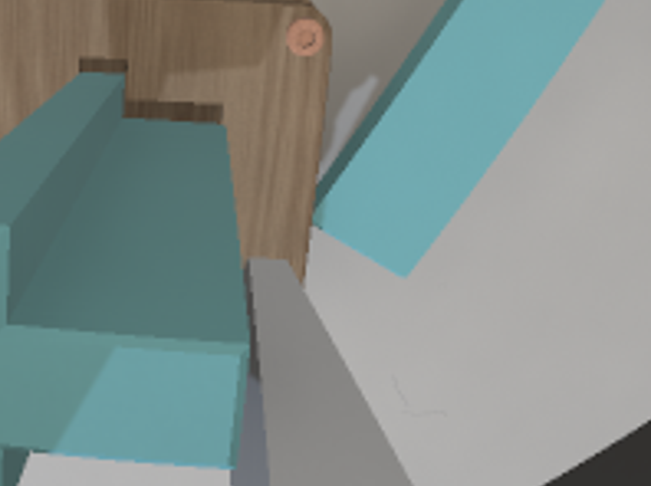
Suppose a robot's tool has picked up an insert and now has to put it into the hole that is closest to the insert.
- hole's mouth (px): [149, 130]
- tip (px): [150, 148]
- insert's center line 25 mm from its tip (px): [141, 176]
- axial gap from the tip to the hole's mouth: 9.6 mm
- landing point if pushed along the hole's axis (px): [149, 130]
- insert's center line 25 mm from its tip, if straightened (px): [154, 203]
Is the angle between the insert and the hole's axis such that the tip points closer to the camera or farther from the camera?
farther
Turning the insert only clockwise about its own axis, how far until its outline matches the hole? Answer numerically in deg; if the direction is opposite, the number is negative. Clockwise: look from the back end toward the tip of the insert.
0
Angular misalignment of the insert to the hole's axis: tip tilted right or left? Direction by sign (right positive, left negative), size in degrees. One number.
4
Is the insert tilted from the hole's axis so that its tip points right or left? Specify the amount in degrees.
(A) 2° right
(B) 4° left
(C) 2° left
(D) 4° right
D
